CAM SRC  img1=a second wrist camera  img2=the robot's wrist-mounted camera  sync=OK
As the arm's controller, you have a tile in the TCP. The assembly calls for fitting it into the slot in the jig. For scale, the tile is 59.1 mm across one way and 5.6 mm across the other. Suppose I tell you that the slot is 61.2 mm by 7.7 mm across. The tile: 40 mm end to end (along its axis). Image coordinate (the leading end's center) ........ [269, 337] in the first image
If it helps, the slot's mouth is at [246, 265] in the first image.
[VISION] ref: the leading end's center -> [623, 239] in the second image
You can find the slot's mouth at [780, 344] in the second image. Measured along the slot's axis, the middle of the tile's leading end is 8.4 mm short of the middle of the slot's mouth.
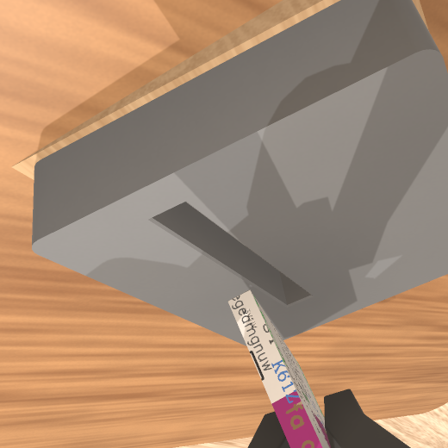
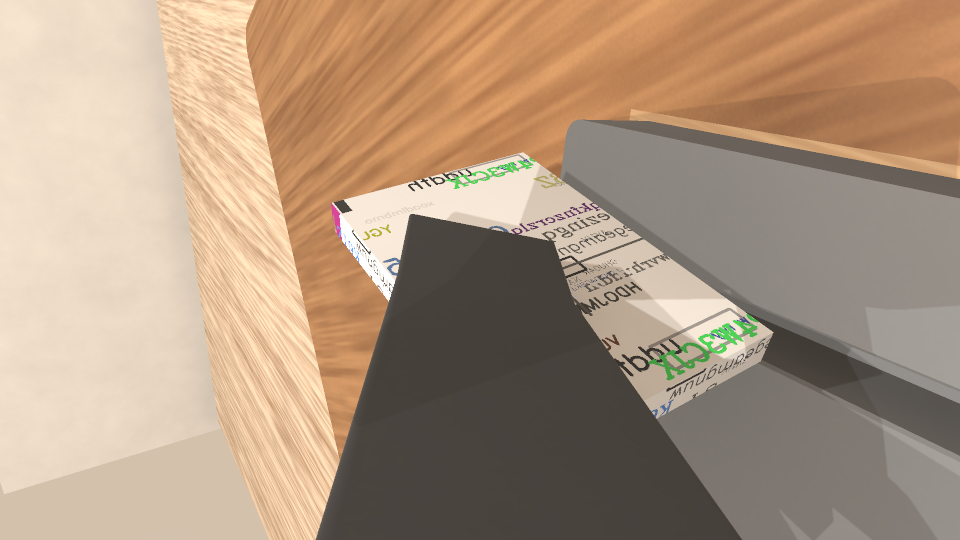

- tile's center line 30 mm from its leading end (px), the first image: [317, 442]
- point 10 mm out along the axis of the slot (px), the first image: [254, 303]
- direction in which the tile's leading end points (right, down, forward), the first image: [-0.44, -0.72, 0.53]
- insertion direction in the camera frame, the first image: [-0.25, -0.82, 0.52]
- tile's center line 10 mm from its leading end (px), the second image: [577, 256]
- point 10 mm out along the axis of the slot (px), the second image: [739, 357]
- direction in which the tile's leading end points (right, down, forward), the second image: [0.85, -0.29, 0.44]
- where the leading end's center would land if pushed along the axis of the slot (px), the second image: [657, 235]
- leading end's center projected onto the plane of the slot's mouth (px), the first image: [263, 309]
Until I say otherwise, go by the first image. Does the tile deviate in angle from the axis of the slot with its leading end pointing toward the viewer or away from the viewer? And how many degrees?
away, 3.4 deg
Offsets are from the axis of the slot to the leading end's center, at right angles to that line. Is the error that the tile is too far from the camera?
Yes
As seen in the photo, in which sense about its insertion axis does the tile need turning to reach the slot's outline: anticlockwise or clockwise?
anticlockwise
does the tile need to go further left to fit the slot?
yes
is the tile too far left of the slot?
no
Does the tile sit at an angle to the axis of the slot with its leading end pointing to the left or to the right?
left
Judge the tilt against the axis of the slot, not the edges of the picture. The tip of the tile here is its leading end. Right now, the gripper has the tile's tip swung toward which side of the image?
Left
